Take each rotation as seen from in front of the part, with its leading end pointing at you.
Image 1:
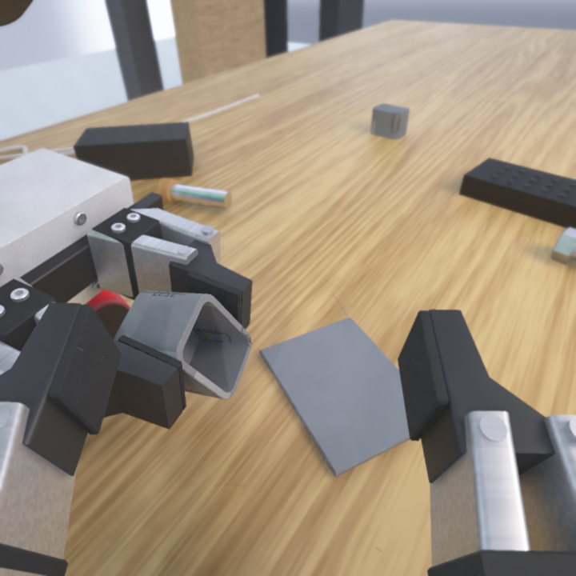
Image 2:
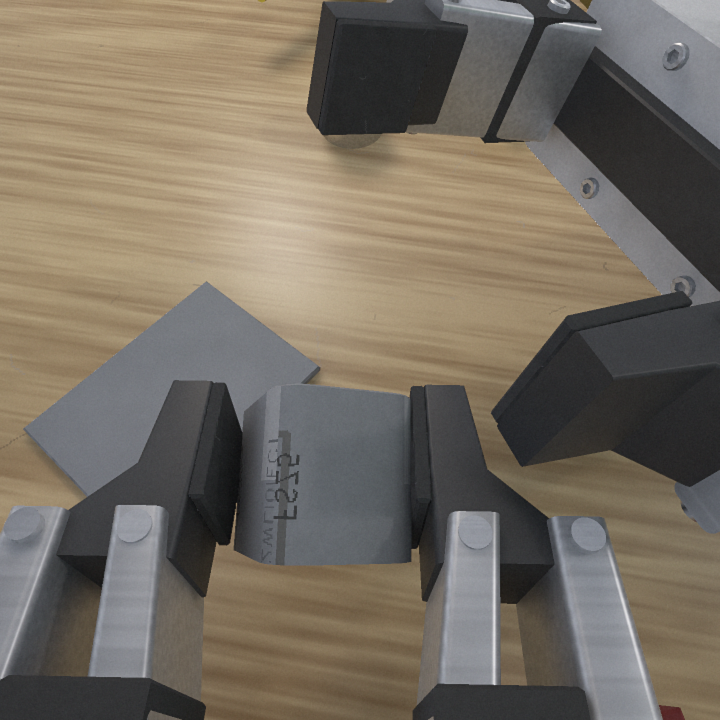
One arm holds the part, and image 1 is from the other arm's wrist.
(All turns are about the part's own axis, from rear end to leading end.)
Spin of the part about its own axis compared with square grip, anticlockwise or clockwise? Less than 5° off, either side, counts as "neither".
Anticlockwise
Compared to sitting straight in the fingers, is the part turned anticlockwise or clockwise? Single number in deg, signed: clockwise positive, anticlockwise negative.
-22
